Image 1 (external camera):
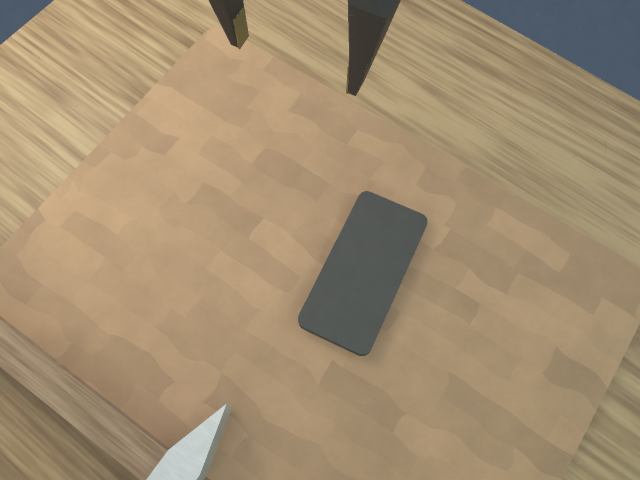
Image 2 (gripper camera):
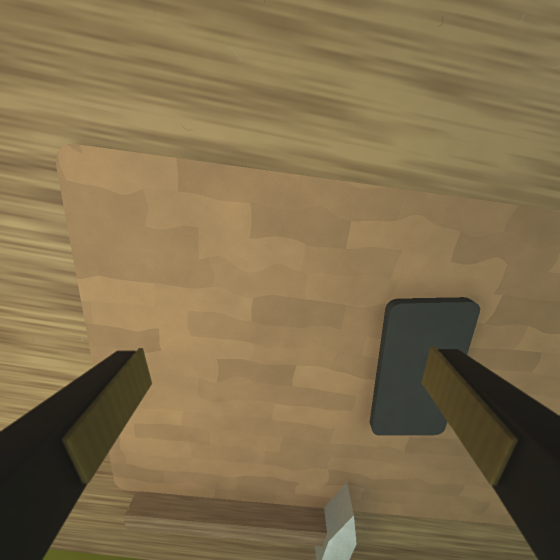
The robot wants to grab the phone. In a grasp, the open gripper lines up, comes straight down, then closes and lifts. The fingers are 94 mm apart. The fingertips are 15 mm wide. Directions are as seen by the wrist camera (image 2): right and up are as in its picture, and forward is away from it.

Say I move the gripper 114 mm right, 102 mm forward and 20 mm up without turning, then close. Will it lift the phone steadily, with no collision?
No.

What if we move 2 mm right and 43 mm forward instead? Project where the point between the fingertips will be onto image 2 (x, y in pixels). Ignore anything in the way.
(287, 337)

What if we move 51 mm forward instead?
(283, 333)

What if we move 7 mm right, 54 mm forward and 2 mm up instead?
(295, 328)

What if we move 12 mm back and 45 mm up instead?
(286, 224)

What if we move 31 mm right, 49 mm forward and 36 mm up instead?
(341, 267)

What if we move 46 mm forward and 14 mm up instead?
(283, 308)

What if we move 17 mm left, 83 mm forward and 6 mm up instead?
(256, 314)

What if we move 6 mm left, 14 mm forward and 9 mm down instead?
(268, 375)
